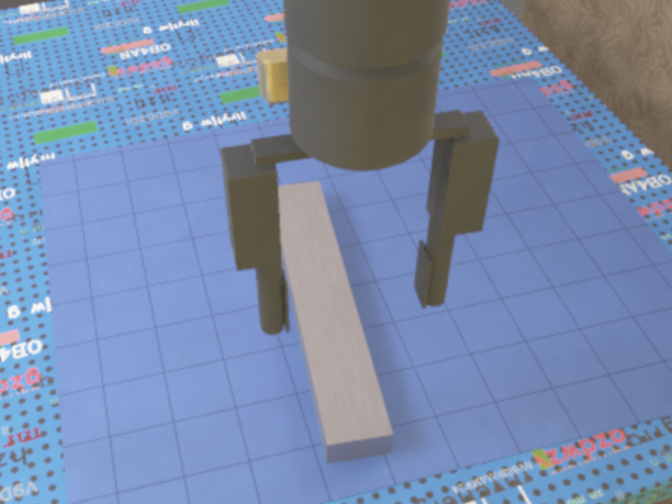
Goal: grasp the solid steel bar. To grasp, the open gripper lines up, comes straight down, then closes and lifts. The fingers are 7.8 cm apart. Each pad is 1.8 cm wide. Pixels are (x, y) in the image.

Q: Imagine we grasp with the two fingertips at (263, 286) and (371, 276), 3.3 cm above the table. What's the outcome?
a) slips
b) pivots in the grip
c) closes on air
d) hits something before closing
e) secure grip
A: c
